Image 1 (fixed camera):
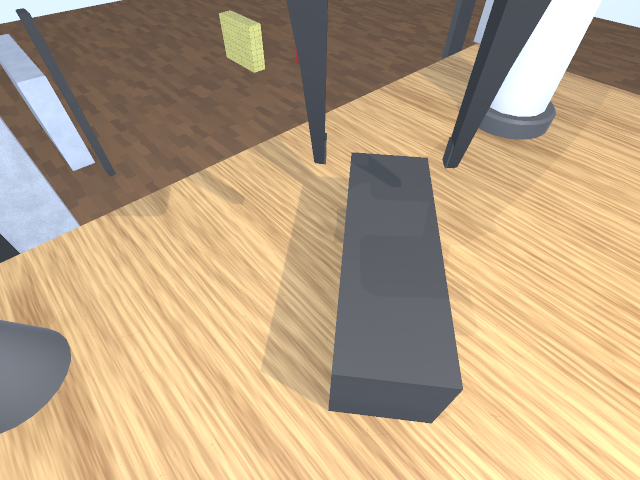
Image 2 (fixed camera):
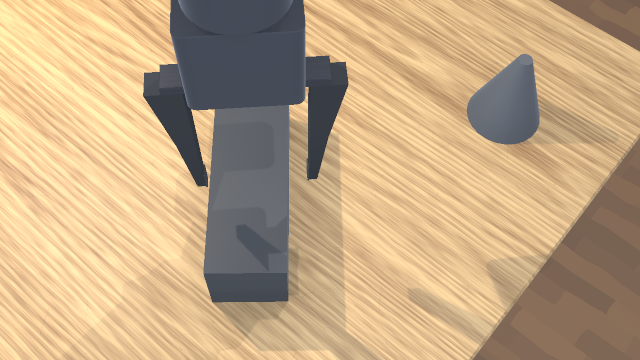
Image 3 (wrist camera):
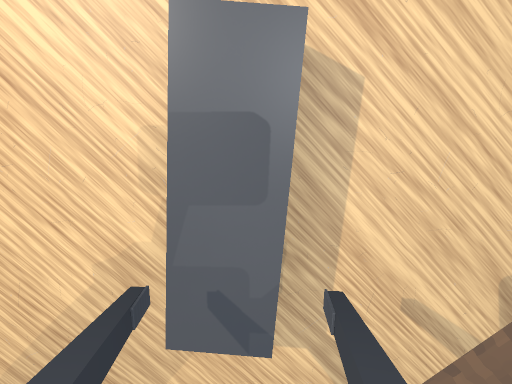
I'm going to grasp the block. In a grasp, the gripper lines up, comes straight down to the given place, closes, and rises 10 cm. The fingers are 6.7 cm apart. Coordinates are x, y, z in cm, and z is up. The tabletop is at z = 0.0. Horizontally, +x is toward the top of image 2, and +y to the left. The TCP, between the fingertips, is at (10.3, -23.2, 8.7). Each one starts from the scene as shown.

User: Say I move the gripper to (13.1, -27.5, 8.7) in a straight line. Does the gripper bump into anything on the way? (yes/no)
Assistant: no

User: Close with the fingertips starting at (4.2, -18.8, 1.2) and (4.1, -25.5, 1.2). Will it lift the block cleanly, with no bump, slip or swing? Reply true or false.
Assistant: false

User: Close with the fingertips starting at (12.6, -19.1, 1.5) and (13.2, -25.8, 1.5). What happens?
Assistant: It's held firmly, and lifts cleanly.

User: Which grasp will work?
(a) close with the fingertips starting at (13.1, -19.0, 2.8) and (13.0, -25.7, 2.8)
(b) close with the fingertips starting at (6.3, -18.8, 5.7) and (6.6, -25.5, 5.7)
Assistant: (a)

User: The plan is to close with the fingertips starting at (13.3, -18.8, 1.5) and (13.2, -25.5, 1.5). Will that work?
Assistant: Yes

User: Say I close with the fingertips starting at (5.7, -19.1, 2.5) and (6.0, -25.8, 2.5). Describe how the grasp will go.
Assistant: It swings in the fingers, since they grip too far from its center of mass.
